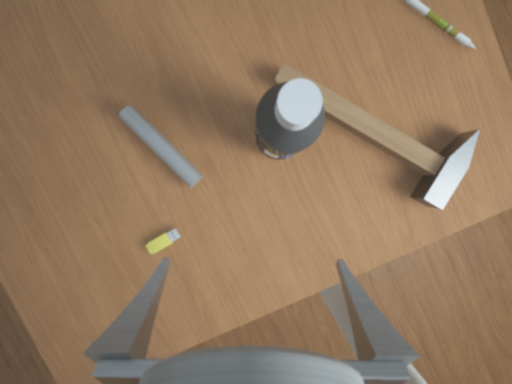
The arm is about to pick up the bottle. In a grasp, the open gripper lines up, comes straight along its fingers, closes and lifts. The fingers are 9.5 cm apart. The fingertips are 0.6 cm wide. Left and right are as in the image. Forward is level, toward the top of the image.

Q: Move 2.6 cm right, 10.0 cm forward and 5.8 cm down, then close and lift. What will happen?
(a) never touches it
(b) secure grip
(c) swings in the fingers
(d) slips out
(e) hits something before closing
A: b

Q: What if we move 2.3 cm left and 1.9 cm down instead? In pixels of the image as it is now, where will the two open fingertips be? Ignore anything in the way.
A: (145, 249) and (291, 250)

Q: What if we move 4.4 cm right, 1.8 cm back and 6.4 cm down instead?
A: (249, 253) and (361, 254)
